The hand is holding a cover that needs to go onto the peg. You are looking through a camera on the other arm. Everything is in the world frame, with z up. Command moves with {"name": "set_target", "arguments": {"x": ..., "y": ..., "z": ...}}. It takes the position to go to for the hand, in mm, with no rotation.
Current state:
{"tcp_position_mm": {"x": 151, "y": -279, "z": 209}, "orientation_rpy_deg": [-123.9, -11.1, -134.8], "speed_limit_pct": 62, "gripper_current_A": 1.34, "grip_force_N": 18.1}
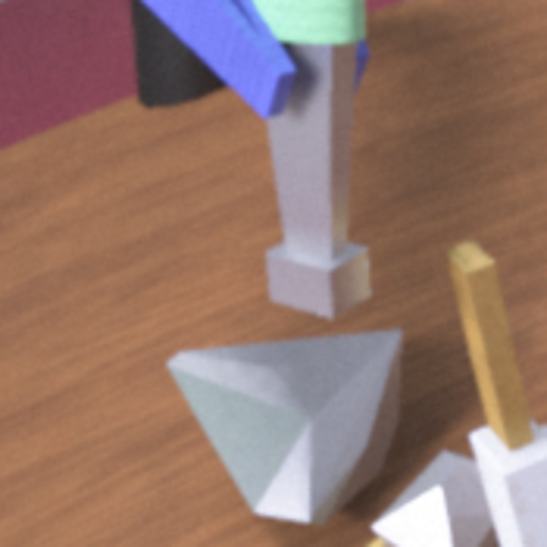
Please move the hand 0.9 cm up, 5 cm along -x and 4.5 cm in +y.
{"name": "set_target", "arguments": {"x": 101, "y": -234, "z": 218}}

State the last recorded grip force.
18.1 N
